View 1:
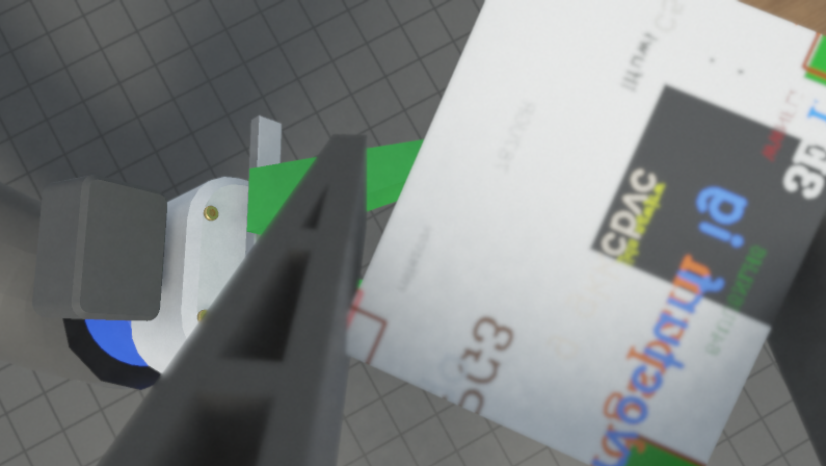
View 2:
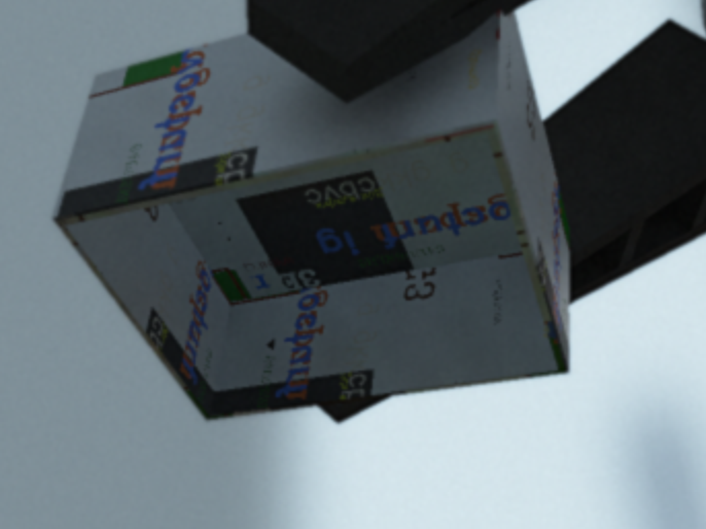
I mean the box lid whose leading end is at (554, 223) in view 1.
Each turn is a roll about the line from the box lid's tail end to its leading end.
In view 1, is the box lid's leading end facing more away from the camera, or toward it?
Away

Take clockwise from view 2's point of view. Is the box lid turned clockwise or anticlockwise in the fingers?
Anticlockwise
